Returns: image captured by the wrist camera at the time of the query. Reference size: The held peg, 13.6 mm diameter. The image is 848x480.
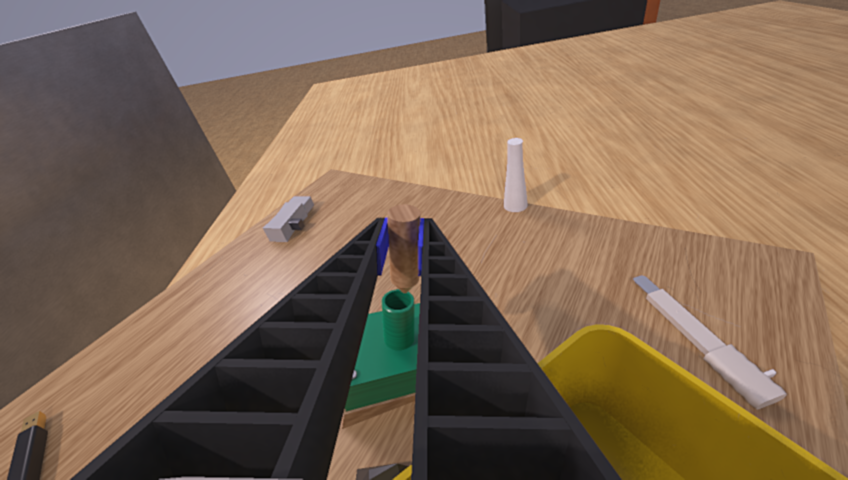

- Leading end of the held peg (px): (405, 290)
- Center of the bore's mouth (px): (398, 300)
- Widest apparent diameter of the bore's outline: 27 px
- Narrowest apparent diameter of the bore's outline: 19 px
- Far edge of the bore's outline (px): (397, 290)
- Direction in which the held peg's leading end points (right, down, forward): [-0.02, 0.81, 0.59]
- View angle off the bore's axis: 45 deg
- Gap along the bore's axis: 11.0 mm
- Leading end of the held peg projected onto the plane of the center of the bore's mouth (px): (405, 307)
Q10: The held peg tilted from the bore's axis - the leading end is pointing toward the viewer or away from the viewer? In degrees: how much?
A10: 0 deg
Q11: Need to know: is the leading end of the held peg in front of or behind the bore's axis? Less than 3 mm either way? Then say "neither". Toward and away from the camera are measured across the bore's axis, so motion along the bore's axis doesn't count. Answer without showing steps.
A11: In front
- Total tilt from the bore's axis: 0 deg
